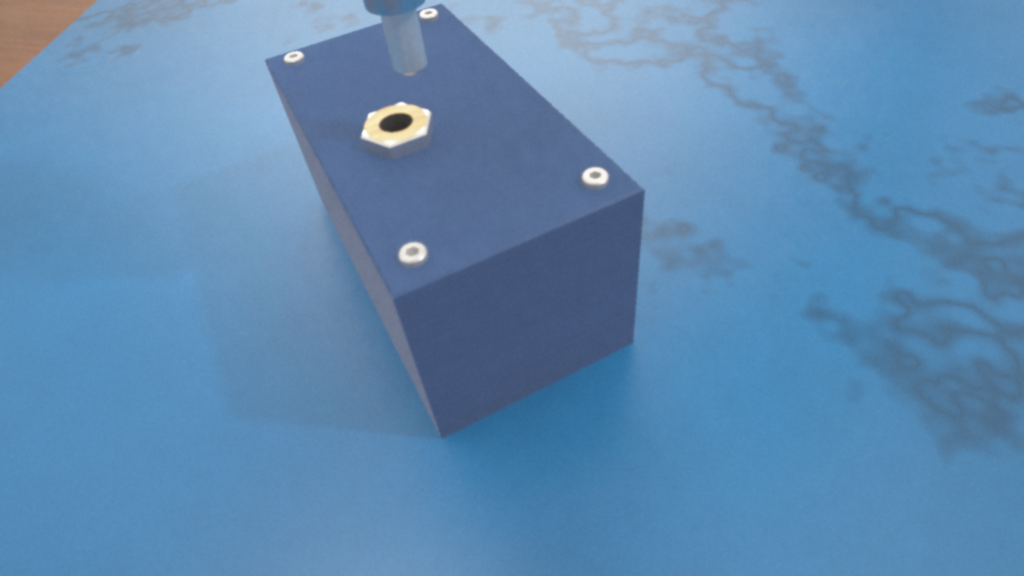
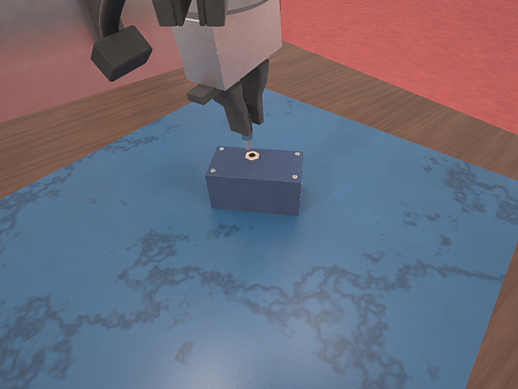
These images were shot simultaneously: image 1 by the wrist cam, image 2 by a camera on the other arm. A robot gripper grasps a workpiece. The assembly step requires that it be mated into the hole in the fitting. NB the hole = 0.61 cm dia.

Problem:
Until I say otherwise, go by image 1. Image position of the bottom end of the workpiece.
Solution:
[411, 69]

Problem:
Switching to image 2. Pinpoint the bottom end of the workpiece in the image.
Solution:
[247, 148]

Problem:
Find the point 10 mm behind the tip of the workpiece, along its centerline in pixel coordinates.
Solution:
[247, 138]

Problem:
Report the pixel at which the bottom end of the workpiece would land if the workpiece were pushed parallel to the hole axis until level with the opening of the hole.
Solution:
[248, 157]

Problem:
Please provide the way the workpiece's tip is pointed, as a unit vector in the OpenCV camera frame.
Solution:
[0.02, 0.72, 0.70]

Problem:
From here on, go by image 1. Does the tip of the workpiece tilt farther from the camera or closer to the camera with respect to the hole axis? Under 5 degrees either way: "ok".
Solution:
ok

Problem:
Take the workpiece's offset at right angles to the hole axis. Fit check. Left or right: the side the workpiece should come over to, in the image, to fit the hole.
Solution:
Left

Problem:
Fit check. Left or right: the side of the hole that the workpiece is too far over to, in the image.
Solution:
Right

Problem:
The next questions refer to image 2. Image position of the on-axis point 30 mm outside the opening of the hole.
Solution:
[250, 124]

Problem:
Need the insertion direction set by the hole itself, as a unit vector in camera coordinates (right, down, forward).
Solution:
[0.02, 0.72, 0.70]

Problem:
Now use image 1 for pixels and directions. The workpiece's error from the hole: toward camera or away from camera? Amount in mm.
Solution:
Toward camera, 1.3 mm.

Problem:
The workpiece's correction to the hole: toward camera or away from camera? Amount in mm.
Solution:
Away from camera, 1.3 mm.

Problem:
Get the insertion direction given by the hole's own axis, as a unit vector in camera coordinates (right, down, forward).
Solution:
[0.09, 0.66, 0.74]

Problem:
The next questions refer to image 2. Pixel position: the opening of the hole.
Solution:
[252, 155]

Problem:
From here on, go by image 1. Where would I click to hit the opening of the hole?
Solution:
[395, 122]

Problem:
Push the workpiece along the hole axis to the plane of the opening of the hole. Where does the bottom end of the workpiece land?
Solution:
[423, 121]

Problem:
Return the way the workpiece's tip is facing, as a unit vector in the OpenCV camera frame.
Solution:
[0.09, 0.66, 0.74]
